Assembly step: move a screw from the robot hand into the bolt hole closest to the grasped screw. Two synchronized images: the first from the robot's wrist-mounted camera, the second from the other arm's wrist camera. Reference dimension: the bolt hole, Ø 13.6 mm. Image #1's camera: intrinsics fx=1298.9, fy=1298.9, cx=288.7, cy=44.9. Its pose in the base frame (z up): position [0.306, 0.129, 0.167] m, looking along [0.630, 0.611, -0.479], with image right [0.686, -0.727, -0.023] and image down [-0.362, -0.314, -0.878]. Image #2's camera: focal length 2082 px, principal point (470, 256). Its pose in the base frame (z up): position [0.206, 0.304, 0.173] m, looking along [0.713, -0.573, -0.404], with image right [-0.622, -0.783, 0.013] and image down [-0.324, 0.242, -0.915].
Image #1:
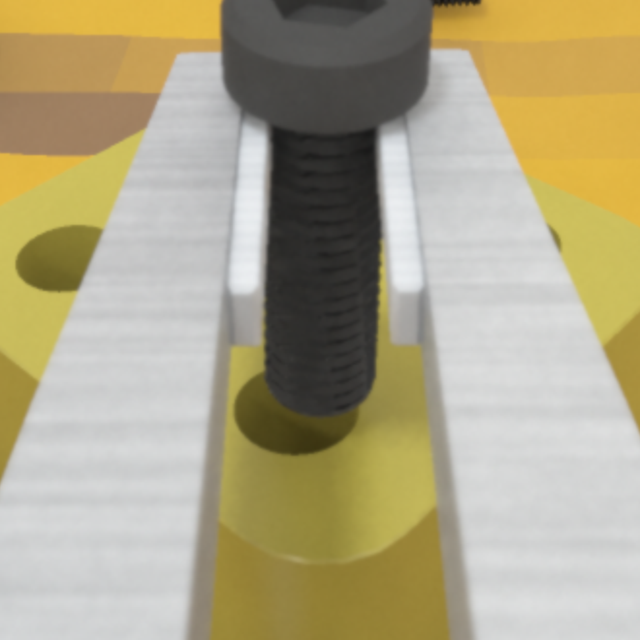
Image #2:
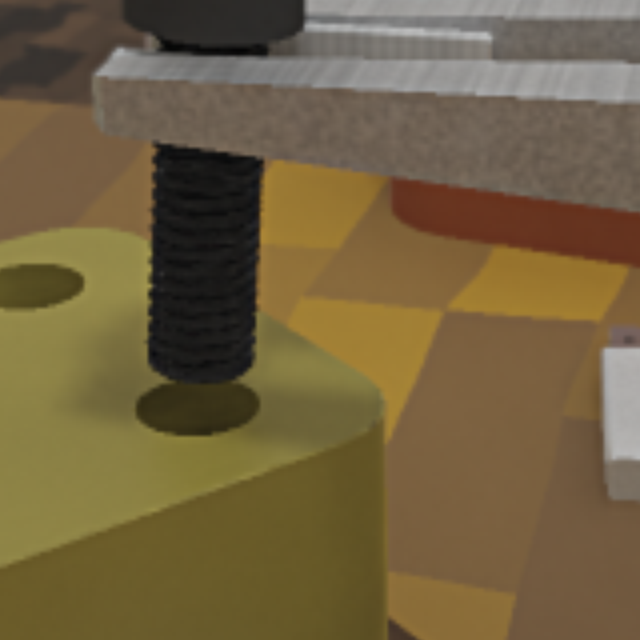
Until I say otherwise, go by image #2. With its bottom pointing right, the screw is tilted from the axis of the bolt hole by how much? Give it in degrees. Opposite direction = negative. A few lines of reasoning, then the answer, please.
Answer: Bottom at (200, 362)
30 mm back along its center line: (210, 101)
If it were straight, that would be at (189, 101)
The difference has a component of 21.6 px right
At about 9.78 px/mm, that's 21.6 / 9.78 = 2.2 mm
Its top leans asin(2.2 / 30) = 4° that way, so its bottom points left
=> -4

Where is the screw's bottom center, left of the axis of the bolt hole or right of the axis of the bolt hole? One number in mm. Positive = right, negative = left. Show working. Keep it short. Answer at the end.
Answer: Bottom at (200, 362), bolt hole at (197, 406)
Gap along the axis ≈ 4.0 mm
Pushed straight in, it lands at (202, 394)
Its miss has a component of 4.5 px right
Scale that way ≈ 9.25 px/mm
Offset = 4.5 / 9.25 = 0.5 mm
=> 0.5

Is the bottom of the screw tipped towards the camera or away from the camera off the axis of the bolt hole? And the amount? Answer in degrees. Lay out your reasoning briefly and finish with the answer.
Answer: If it were straight, the screw would be seen about 63° from end-on
It's seen about 64° from end-on
Its top leans 64 - 63 = 1° away from the camera, so its bottom points towards the camera
=> Towards, 1°

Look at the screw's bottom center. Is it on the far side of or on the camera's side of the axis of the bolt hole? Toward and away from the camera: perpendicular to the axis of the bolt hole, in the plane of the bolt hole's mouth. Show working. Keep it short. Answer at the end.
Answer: Image #2: bottom at (200, 362), bolt hole at (197, 406)
Image #1: bottom at (320, 377), bolt hole at (296, 407)
Let g be the gap along the axis, d the offset away from image #2's camera, and s the offset to the right in image #2
s ≈ 0.5 mm
In image #2 it looks 4.8 mm out along the axis: 0.88 g + 0.47 d = 4.8
In image #1 it looks 2.6 mm across the axis (right is positive): 0.96 d + 0.26 s = 2.6
Solving: g = 4.1 mm, d = 2.6 mm
=> Far side
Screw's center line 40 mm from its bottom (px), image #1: (325, 62)
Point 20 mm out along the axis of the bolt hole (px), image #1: (292, 258)
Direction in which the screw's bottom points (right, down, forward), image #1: [0.00, 0.84, 0.54]
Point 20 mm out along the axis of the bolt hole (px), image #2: (190, 236)
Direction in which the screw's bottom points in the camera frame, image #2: [-0.09, 0.92, 0.39]
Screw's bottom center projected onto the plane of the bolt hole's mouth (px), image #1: (320, 405)
